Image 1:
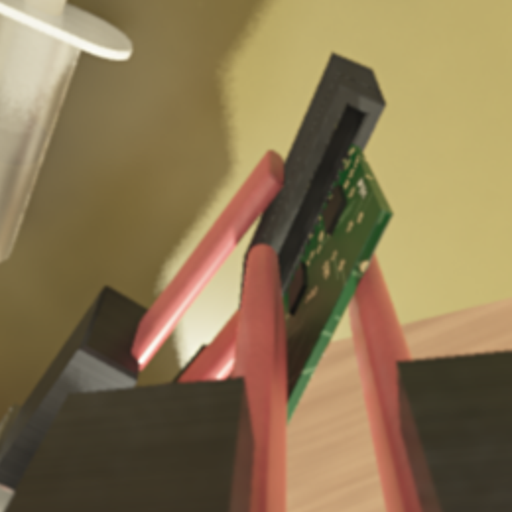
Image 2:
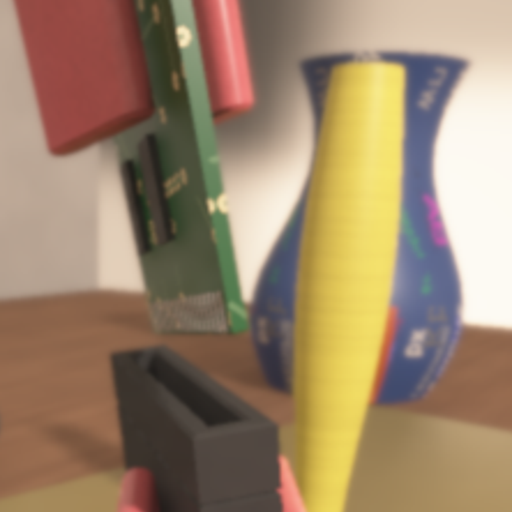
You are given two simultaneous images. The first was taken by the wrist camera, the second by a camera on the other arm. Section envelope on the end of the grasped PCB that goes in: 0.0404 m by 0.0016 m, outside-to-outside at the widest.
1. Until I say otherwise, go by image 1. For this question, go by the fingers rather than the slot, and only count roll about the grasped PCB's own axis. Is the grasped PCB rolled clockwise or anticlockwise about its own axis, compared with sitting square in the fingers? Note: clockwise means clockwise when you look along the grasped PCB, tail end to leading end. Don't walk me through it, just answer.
clockwise
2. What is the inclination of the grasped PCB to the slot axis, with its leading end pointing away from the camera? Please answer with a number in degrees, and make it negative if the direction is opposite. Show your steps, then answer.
Leading end at (307, 251)
30 mm back along its center line: (312, 317)
If it were straight, that would be at (313, 348)
The difference has a component of 28.5 px nearer to the camera
At about 5.8 px/mm, that's 28.5 / 5.8 = 4.9 mm
Its tail end leans asin(4.9 / 30) = 9° that way, so its leading end points further from the camera
Answer: 9
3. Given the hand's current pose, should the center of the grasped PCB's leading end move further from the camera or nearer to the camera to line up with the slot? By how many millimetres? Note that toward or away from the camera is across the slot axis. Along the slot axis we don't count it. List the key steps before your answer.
Image 1: leading end at (307, 251), slot at (306, 217)
Image 2: leading end at (192, 332), slot at (177, 379)
Let g be the gap along the axis, d the offset away from image 1's camera, and s the offset to the right in image 1
s ≈ -0.2 mm
In image 1 it looks 6.0 mm out along the axis: 0.42 g + 0.91 d = 6.0
In image 2 it looks 5.0 mm out along the axis: 0.97 g - 0.17 d + 0.14 s = 5.0
Solving: g = 5.9 mm, d = 3.9 mm
Answer: 3.9 mm nearer
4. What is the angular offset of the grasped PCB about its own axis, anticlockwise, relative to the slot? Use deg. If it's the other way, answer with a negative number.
-1
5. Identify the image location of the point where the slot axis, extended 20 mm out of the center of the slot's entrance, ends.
(309, 271)
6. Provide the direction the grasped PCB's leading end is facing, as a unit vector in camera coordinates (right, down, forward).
[0.04, -0.42, 0.91]
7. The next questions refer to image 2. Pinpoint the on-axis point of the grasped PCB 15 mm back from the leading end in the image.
(165, 194)
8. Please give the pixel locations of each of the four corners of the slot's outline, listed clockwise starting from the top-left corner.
(128, 352), (153, 348), (246, 419), (210, 425)
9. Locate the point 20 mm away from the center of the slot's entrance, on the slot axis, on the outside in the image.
(158, 201)
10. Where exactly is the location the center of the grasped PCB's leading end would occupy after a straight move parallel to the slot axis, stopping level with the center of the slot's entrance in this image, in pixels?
(197, 383)
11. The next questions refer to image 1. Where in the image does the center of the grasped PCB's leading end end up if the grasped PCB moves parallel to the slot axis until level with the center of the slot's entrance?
(306, 236)
